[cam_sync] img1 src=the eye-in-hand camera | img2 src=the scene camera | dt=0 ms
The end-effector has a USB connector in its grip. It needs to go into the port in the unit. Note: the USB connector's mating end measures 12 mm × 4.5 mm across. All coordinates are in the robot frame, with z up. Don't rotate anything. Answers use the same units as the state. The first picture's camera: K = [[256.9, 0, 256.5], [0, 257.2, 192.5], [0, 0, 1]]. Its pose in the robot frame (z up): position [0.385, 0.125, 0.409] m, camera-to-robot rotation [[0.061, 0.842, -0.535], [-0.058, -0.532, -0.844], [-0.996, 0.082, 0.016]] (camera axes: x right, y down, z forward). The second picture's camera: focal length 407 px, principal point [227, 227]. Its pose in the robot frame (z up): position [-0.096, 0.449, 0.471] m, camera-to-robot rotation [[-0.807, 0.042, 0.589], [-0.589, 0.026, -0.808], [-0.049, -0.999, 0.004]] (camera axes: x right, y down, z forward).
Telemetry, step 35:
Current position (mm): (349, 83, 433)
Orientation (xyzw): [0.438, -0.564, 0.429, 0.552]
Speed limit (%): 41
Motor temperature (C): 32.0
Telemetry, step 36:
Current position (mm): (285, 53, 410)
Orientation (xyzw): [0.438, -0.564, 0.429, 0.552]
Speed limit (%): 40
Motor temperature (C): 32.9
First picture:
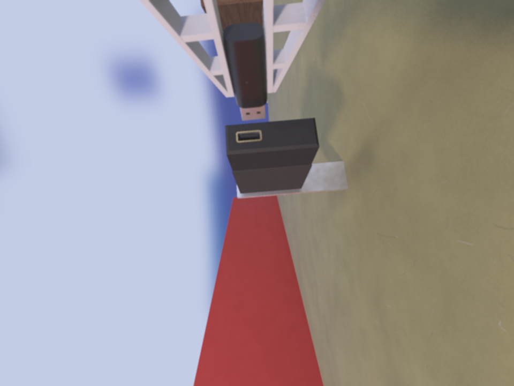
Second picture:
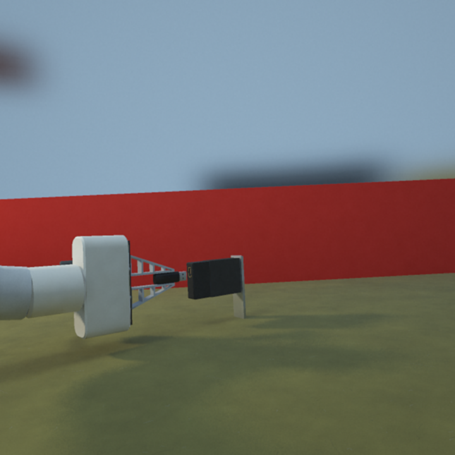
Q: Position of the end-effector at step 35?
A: (349, 83, 433)
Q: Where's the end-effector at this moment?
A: (285, 53, 410)
